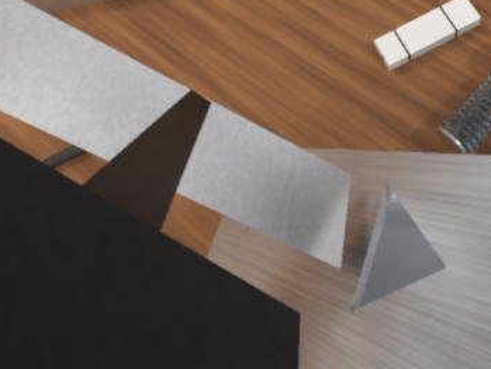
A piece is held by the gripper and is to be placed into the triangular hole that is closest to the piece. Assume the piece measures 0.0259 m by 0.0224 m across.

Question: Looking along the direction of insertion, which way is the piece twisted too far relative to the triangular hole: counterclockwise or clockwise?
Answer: clockwise
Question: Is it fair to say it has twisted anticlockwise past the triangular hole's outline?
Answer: No
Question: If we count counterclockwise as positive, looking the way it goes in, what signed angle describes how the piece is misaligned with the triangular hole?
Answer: -32°
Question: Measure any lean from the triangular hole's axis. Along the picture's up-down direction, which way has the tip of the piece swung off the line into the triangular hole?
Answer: Downward
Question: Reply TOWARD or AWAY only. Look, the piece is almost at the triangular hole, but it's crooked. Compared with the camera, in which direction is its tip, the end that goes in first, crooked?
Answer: TOWARD
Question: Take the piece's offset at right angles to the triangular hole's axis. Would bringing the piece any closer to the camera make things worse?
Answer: No
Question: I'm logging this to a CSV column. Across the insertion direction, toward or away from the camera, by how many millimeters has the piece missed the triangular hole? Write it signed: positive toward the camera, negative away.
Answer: -16.7
